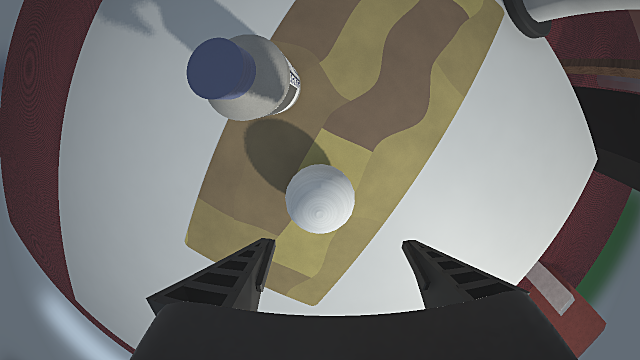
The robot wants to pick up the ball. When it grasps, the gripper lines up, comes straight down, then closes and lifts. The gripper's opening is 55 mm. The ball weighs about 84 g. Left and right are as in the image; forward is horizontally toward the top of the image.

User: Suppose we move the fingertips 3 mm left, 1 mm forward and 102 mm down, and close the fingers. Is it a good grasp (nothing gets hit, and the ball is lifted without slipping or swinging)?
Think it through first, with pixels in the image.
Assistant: Open fingertips: (294, 172) and (360, 173)
Their height above the table: 49 mm
Way in: clear.
Between the pads: nothing. They close 1 mm to the side of it.
Answer: No.

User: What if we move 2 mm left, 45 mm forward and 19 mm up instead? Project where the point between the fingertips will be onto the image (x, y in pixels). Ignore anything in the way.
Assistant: (344, 147)

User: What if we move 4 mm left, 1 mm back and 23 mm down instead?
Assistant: (329, 221)
